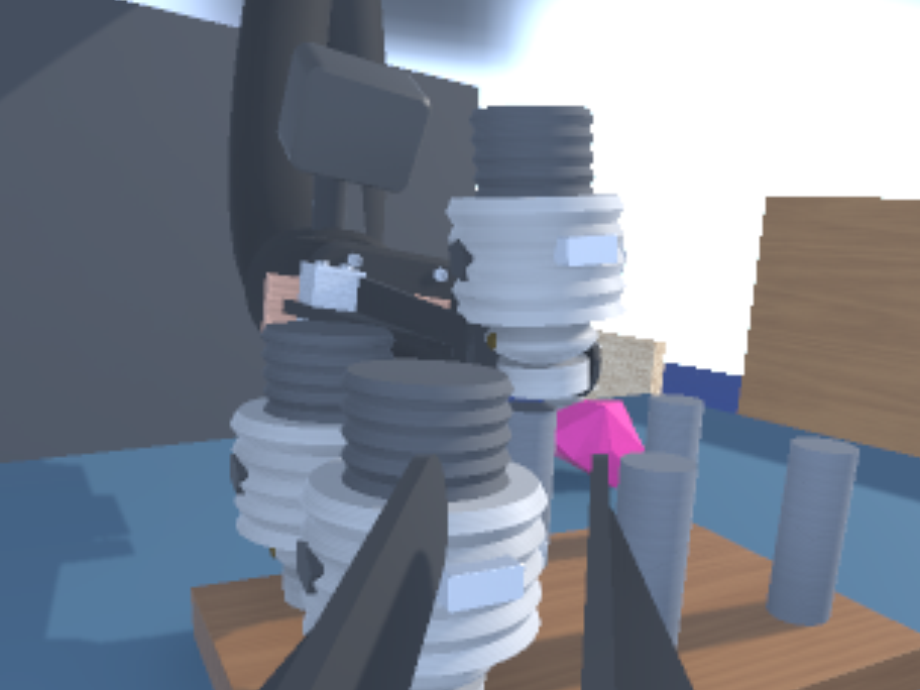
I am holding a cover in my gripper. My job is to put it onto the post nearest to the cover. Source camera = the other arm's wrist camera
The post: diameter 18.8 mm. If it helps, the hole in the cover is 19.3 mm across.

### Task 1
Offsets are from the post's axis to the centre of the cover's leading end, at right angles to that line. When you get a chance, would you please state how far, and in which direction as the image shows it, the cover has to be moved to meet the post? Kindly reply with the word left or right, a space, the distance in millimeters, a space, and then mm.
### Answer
left 4.9 mm
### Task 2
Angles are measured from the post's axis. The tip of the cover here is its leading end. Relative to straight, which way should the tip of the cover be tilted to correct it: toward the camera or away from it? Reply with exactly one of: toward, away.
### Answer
toward
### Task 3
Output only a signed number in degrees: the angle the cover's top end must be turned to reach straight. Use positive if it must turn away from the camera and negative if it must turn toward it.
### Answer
4
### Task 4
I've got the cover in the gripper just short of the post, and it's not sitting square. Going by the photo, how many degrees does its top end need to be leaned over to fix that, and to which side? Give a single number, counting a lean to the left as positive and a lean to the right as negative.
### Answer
-6°
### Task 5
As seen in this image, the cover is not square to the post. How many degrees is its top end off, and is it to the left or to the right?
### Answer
6 degrees, to the left
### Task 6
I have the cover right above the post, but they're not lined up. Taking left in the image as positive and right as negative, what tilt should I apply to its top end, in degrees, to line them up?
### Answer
-6°
